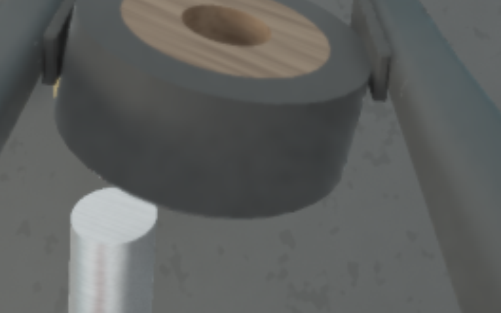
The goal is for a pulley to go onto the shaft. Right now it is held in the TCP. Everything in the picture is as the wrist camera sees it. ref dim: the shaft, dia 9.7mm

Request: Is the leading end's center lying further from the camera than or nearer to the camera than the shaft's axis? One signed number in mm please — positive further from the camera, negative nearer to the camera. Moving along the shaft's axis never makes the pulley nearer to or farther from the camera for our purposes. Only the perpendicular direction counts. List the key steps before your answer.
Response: Leading end at [201, 128], shaft at [114, 214]
Gap along the axis ≈ 13.0 mm
Pushed straight on, it lands at [194, 231]
Its miss has a component of 17.9 px nearer to the camera
Scale that way ≈ 6.07 px/mm
Offset = 17.9 / 6.07 = 2.9 mm
Answer: -2.9
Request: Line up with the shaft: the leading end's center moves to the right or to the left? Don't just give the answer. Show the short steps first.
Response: Leading end at [201, 128], shaft at [114, 214]
Gap along the axis ≈ 13.0 mm
Pushed straight on, it lands at [194, 231]
Its miss has a component of 81.5 px to the right
Scale that way ≈ 8.9 px/mm
Offset = 81.5 / 8.9 = 9.2 mm
Answer: Left
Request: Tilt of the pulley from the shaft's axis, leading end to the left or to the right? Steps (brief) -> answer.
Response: Leading end at [201, 128]
10 mm back along its center line: [222, 44]
If it were straight, that would be at [207, 45]
The difference has a component of 15.0 px to the right
At about 9.37 px/mm, that's 15.0 / 9.37 = 1.6 mm
Its rear end leans asin(1.6 / 10) = 9° that way, so its leading end points to the left
Answer: Left
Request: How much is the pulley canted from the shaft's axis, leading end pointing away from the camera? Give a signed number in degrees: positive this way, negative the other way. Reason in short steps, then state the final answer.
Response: Leading end at [201, 128]
10 mm back along its center line: [222, 44]
If it were straight, that would be at [207, 45]
The difference has a component of 2.2 px further from the camera
At about 4.52 px/mm, that's 2.2 / 4.52 = 0.5 mm
Its rear end leans asin(0.5 / 10) = 3° that way, so its leading end points nearer to the camera
Answer: -3
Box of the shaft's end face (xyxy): [70, 187, 156, 244]
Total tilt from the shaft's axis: 10 degrees
